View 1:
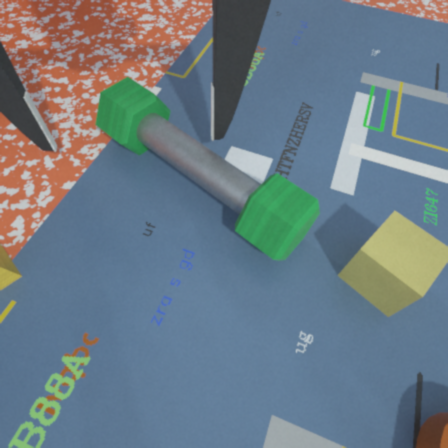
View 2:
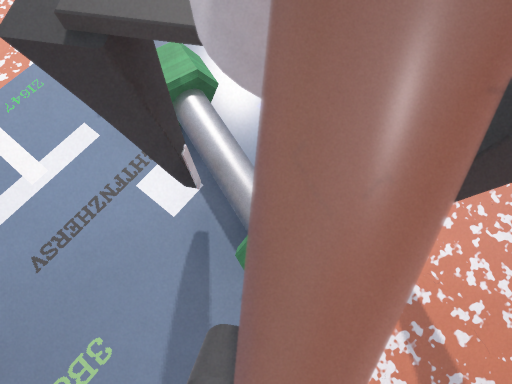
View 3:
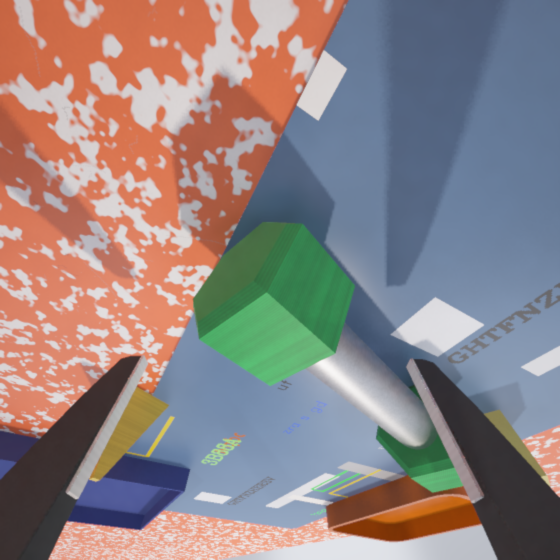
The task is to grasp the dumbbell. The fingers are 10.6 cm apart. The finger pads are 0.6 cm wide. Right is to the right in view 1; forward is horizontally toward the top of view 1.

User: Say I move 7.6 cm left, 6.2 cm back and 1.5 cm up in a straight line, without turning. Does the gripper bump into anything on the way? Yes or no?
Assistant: Yes
